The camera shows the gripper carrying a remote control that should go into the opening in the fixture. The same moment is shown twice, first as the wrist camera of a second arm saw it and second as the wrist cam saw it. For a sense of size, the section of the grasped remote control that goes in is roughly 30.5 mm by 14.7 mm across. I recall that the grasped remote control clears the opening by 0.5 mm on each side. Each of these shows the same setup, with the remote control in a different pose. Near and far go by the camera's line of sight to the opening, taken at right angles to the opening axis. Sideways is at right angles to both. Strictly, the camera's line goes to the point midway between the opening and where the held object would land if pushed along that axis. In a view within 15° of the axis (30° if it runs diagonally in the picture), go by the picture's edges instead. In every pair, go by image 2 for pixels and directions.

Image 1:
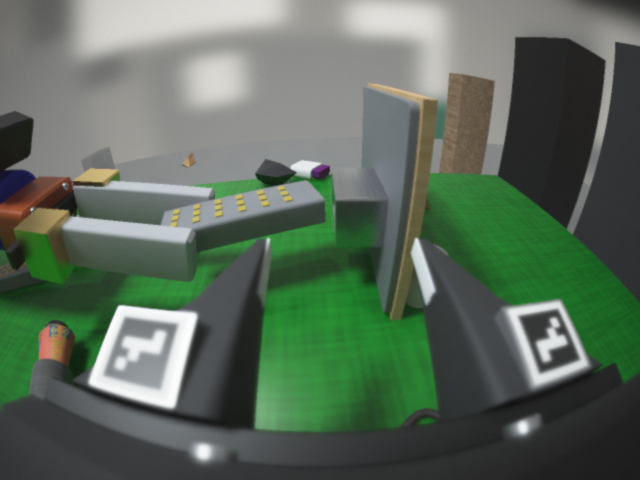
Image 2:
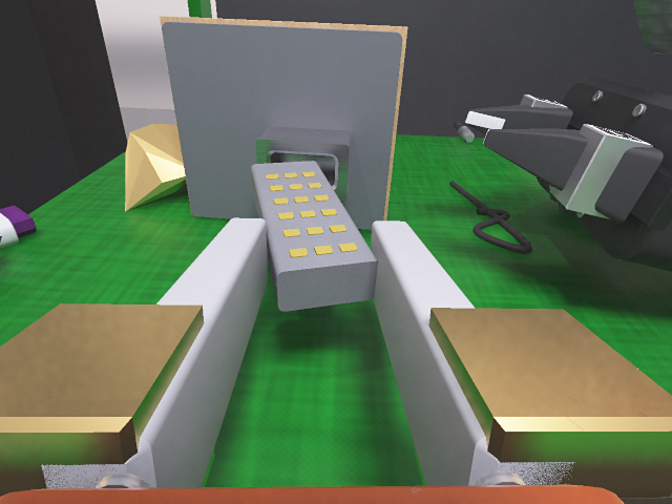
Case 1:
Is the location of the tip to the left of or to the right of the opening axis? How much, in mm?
left, 5.6 mm
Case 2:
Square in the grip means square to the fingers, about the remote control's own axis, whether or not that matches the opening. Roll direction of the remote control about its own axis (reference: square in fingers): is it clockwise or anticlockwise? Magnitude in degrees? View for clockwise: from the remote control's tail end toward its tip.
0°
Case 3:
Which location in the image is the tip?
x=285, y=177

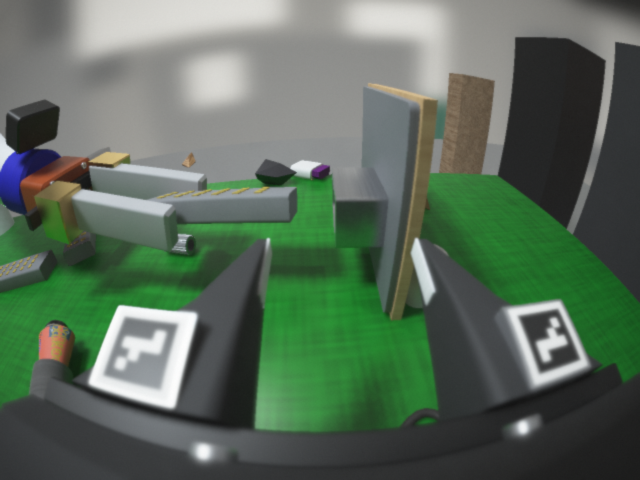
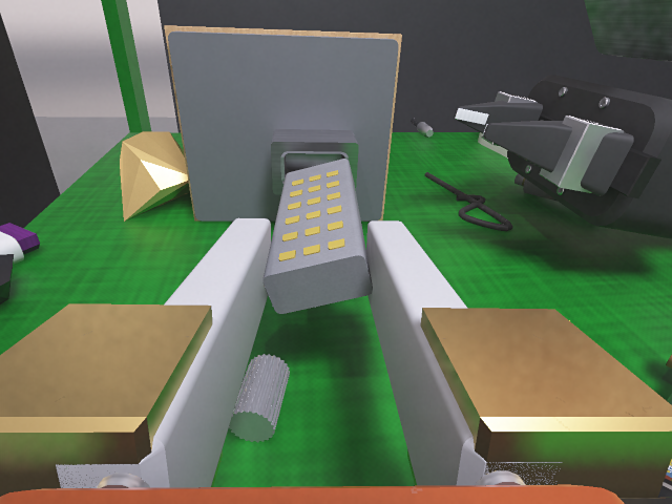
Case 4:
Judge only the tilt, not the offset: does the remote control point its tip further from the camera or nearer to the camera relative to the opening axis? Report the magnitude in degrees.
0°
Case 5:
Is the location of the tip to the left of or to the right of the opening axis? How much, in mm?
right, 2.1 mm
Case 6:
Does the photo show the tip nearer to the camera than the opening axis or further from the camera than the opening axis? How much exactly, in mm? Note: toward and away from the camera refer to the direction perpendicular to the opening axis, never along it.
nearer, 2.1 mm
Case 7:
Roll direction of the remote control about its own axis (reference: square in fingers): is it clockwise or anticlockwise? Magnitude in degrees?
anticlockwise, 16°
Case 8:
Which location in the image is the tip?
x=320, y=180

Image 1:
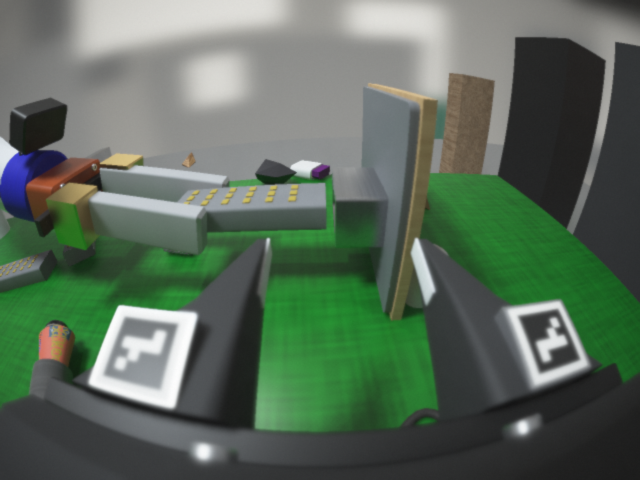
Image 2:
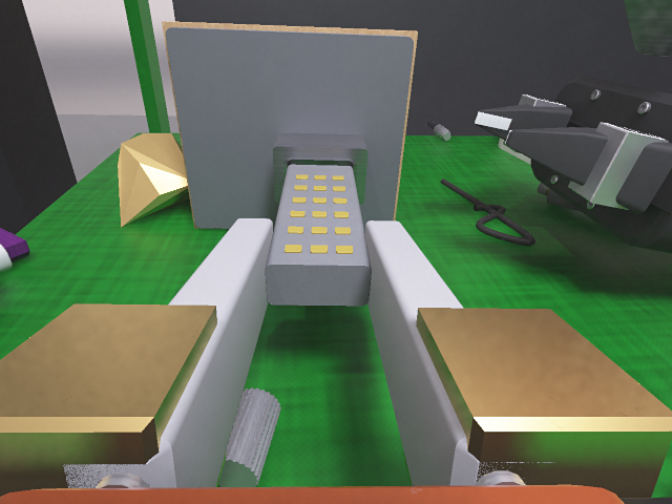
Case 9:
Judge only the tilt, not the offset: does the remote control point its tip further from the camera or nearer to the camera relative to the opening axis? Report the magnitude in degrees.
0°
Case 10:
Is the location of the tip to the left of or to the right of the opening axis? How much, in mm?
0.0 mm
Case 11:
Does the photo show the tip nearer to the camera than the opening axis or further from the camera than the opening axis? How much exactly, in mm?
0.0 mm
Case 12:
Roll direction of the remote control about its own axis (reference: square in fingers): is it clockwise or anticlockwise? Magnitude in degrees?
0°
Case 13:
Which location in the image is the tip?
x=320, y=180

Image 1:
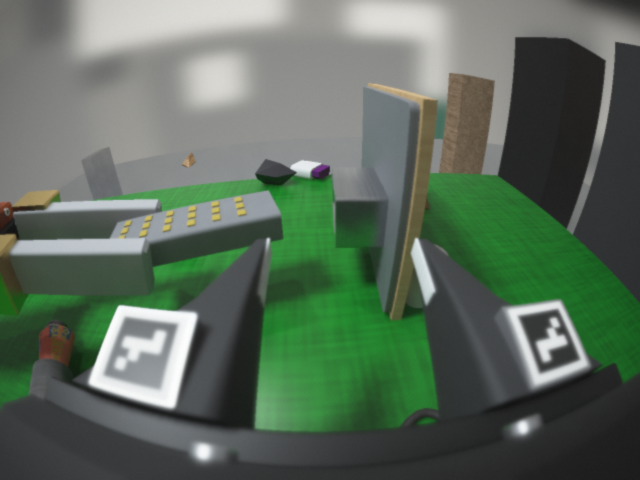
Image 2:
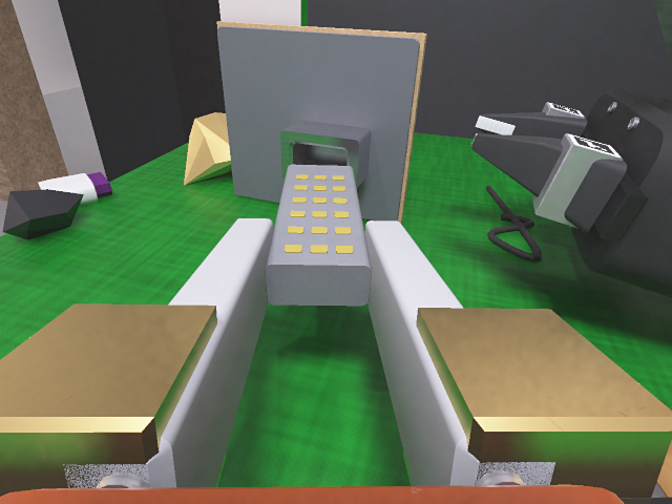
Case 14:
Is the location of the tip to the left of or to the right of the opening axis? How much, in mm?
right, 12.6 mm
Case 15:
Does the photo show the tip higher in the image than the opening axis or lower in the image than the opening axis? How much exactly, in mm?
higher, 1.8 mm
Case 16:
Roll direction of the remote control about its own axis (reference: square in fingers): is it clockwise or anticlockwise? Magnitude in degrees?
0°
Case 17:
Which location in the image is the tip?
x=320, y=180

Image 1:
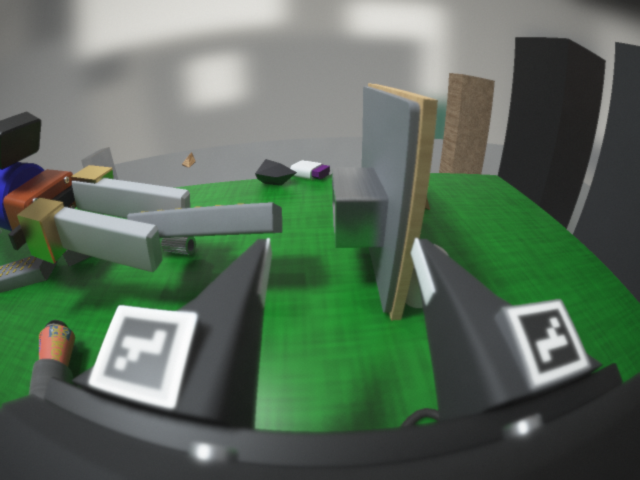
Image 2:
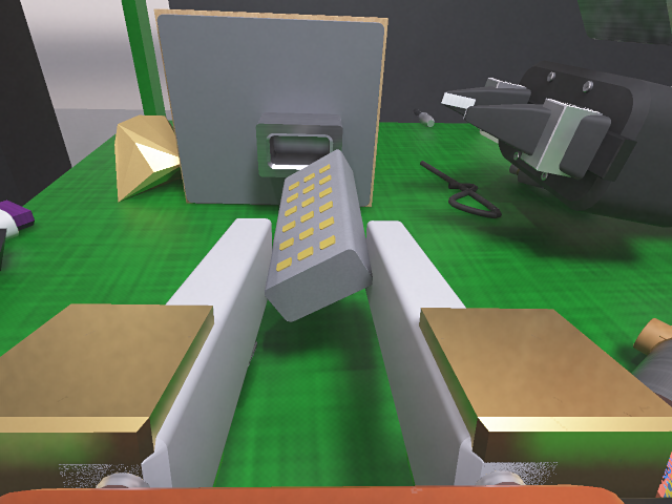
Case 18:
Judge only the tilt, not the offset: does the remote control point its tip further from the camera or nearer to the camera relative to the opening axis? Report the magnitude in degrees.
nearer, 1°
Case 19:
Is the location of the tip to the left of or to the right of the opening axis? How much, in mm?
right, 10.2 mm
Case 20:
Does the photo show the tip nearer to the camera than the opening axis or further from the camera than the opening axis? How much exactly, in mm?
further, 1.6 mm
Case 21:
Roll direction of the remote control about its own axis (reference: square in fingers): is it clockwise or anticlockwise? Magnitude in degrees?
anticlockwise, 32°
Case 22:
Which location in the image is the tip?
x=318, y=177

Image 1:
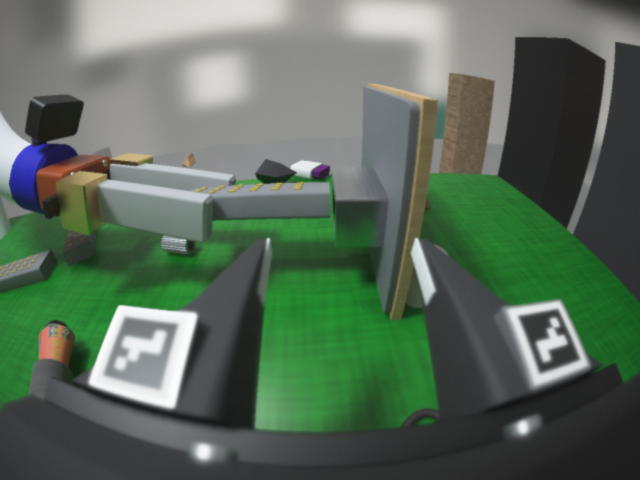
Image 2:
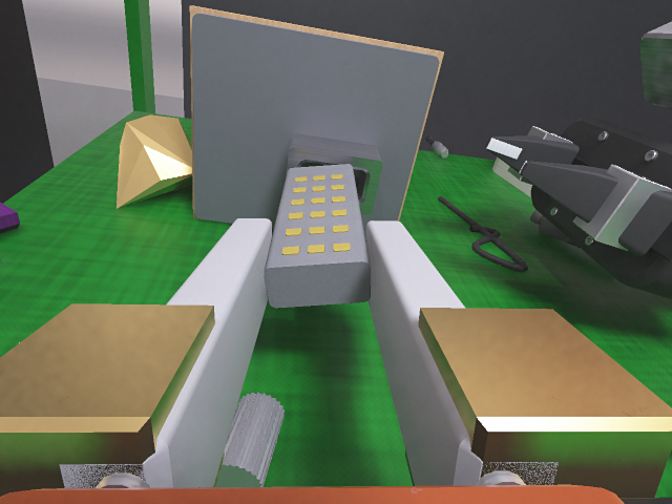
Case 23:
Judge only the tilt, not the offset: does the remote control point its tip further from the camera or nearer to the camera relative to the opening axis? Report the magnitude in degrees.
0°
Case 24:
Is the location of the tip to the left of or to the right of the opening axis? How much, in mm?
left, 5.2 mm
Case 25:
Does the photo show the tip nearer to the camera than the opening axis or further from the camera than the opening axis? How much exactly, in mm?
nearer, 1.9 mm
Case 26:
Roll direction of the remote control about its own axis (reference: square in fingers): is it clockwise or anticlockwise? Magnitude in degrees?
anticlockwise, 6°
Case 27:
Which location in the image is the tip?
x=321, y=180
